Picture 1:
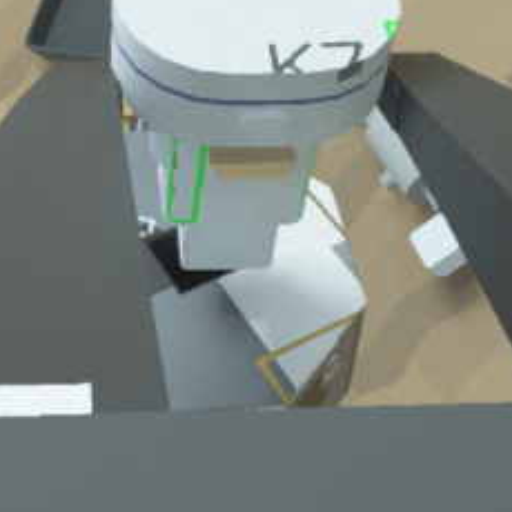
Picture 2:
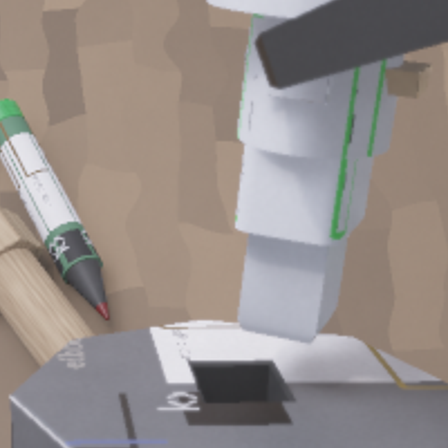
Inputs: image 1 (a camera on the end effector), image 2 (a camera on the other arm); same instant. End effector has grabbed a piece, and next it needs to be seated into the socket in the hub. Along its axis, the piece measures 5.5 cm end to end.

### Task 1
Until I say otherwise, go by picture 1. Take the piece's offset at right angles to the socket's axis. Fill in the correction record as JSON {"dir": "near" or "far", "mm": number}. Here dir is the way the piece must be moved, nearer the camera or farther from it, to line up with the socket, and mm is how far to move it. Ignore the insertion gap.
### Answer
{"dir": "far", "mm": 5.1}

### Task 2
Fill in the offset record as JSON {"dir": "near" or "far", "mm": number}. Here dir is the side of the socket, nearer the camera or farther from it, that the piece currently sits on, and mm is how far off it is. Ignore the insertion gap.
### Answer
{"dir": "near", "mm": 5.1}

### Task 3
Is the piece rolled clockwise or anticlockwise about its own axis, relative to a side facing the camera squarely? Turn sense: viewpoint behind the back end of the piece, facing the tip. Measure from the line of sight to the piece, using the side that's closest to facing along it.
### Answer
anticlockwise

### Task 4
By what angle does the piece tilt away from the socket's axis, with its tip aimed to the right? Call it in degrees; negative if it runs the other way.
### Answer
-2

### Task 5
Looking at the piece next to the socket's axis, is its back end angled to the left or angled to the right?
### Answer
right

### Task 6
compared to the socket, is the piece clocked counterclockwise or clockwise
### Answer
clockwise

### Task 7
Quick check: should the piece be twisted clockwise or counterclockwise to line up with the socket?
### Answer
counterclockwise

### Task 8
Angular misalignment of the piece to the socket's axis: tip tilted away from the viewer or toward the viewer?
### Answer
away

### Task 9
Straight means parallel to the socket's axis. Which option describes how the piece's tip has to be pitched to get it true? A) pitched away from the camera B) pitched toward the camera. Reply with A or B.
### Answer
B
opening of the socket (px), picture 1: (202,249)
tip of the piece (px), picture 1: (222,244)
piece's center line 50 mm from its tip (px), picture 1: (251,19)
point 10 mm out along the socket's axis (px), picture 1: (205,209)
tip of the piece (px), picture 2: (286,324)
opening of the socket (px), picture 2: (239,380)
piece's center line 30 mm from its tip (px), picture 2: (318,101)
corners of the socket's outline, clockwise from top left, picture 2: (191,362), (269,361), (291,400), (206,401)
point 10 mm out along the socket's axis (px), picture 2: (243,311)
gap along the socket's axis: 8.2 mm
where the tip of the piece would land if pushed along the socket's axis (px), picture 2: (283,381)
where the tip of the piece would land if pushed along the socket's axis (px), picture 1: (219,276)
